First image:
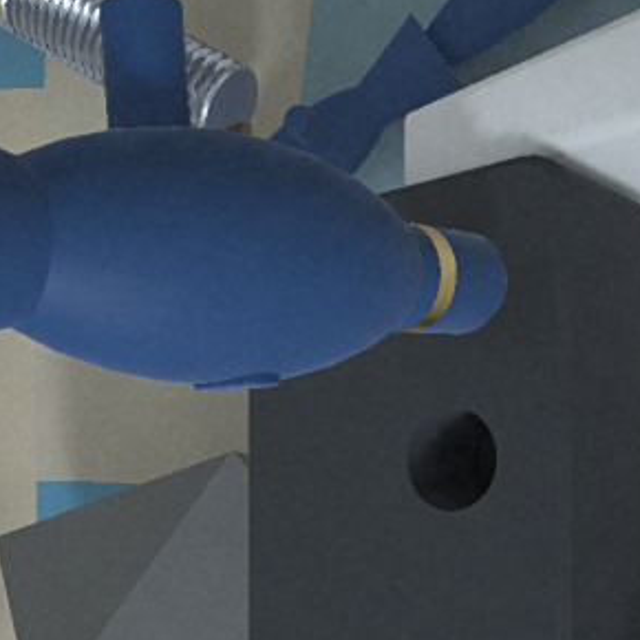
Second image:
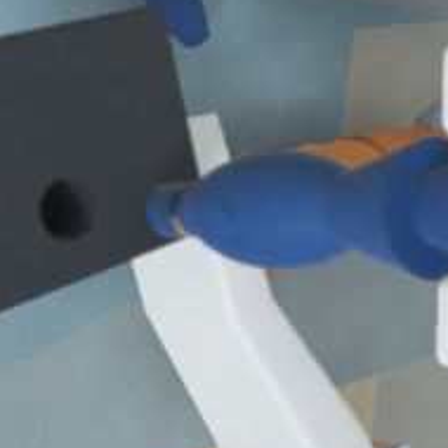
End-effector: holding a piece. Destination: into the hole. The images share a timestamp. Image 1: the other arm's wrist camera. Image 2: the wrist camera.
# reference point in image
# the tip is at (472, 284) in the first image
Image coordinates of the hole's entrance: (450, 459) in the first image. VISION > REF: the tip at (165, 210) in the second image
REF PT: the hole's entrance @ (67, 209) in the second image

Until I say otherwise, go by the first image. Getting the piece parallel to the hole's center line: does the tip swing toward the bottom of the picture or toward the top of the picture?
down
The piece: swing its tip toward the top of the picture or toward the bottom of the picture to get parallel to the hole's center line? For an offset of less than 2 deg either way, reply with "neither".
down
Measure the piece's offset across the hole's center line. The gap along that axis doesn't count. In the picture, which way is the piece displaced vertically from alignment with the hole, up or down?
Up
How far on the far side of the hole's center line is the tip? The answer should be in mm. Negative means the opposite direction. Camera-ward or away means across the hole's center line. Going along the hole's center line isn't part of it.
-1.0
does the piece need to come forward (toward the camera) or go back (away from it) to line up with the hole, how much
back, 1.0 mm
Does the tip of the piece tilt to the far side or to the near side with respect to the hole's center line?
near side
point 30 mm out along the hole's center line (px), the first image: (78, 446)
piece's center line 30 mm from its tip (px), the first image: (55, 246)
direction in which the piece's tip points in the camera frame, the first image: [0.74, -0.09, 0.67]
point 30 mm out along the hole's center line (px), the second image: (248, 216)
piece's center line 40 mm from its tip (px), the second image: (413, 209)
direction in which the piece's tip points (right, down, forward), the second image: [-0.59, 0.00, 0.81]
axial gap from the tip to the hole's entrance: 2.6 mm
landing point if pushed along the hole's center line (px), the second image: (152, 209)
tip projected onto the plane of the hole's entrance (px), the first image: (494, 290)
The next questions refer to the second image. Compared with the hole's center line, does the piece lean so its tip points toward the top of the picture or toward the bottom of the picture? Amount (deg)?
down, 1 deg
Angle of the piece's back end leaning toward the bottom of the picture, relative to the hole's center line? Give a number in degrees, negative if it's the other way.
-1
